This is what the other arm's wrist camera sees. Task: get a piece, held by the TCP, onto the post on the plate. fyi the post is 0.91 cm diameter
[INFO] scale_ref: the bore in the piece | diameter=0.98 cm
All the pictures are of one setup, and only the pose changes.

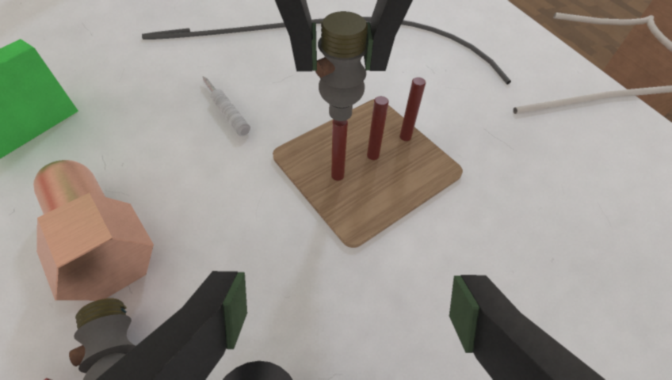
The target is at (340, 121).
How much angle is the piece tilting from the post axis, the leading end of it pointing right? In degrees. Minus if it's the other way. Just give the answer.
0
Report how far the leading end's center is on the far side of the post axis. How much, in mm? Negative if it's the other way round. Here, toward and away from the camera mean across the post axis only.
0
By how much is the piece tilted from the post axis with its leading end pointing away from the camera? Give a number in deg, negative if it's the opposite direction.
0
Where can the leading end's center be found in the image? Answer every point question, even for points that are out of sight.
(340, 113)

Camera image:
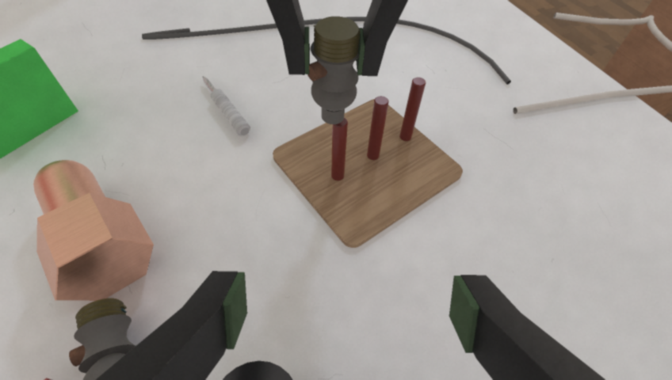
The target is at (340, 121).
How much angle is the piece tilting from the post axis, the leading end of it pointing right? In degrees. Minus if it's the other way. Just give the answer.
-1
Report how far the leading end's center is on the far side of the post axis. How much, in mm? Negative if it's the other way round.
0
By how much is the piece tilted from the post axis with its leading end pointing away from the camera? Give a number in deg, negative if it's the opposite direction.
0
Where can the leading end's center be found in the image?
(332, 116)

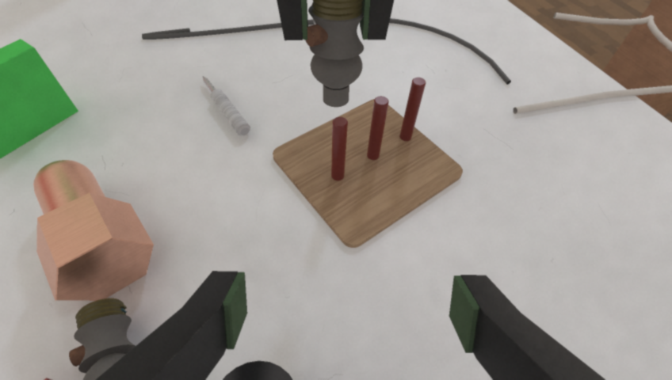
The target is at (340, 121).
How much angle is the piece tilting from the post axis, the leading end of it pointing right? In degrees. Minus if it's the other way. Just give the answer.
1
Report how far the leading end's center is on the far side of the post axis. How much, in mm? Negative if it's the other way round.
-13
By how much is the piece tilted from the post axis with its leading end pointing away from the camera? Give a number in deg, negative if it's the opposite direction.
-9
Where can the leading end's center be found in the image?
(335, 100)

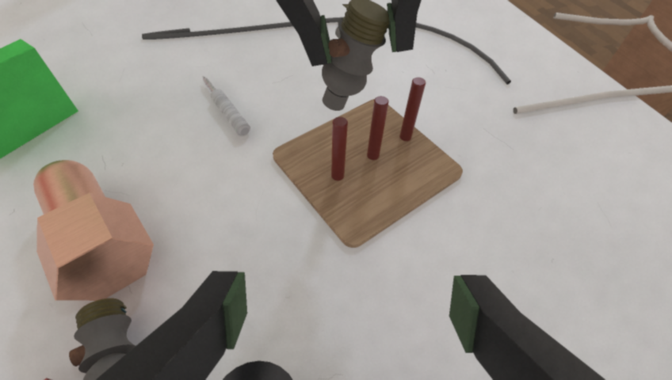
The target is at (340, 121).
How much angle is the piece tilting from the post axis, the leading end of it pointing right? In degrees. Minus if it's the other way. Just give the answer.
-17
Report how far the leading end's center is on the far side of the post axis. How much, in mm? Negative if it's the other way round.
2
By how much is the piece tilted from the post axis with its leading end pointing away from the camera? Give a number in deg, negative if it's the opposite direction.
-5
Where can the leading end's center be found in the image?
(333, 103)

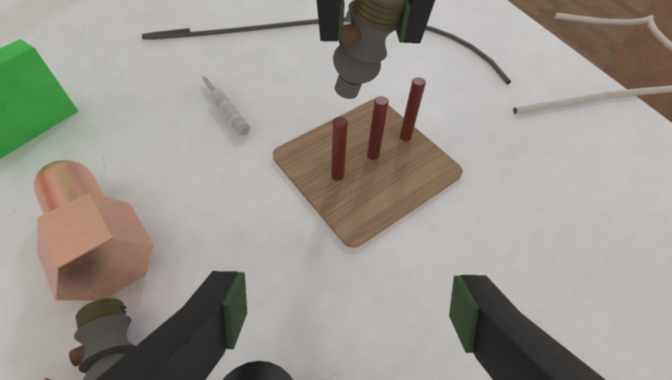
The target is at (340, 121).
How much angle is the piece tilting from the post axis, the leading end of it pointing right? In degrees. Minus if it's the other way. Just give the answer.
-14
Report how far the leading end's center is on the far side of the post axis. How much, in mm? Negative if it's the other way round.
0
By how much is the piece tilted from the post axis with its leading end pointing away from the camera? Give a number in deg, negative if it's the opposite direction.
-2
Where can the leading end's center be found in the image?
(346, 90)

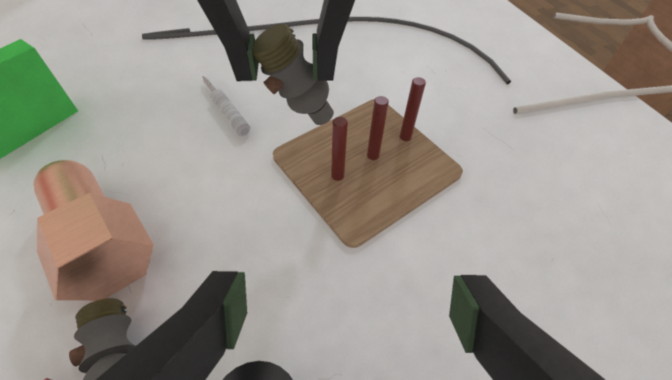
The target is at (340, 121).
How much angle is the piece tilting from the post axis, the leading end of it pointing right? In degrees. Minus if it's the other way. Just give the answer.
28
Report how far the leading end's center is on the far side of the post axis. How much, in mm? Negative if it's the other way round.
-1
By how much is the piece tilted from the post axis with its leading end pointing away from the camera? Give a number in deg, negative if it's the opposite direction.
0
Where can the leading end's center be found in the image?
(323, 116)

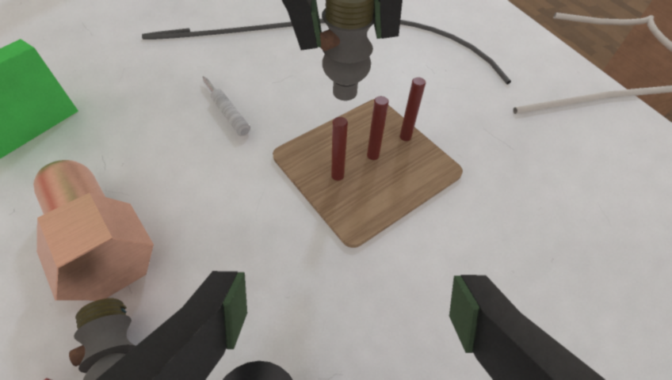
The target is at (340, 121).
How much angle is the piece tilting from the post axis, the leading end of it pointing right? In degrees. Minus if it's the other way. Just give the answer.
0
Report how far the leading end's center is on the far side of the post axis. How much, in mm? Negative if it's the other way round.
1
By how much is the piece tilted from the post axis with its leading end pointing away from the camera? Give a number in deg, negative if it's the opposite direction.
0
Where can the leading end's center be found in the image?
(345, 93)
